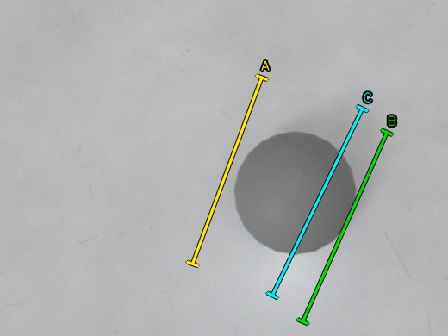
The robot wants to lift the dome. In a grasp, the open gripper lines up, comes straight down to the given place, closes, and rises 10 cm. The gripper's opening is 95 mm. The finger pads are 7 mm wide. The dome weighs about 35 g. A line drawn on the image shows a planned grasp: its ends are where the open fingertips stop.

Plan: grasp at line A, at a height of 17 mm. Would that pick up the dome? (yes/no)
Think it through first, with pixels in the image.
Open fingertips: (192, 263) and (261, 77)
Way in: clear.
Between the pads: nothing. They close 3 mm to the side of it.
Answer: no
